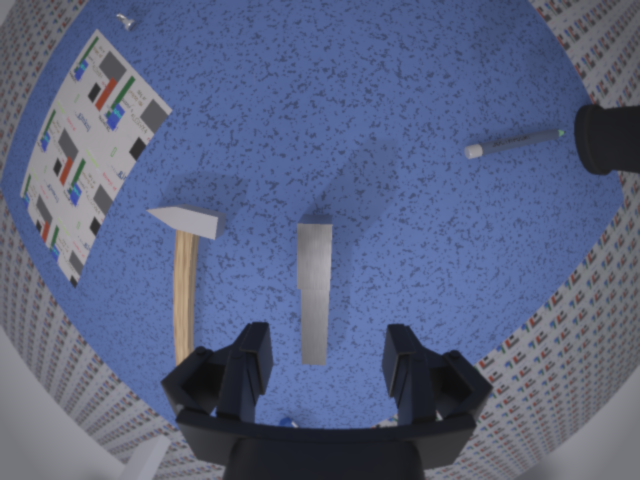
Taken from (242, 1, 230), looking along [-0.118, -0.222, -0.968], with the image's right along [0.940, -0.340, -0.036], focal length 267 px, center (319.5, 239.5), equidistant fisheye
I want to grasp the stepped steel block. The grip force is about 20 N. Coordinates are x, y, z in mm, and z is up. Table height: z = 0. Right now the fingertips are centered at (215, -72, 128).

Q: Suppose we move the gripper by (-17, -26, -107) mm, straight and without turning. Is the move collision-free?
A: Yes.
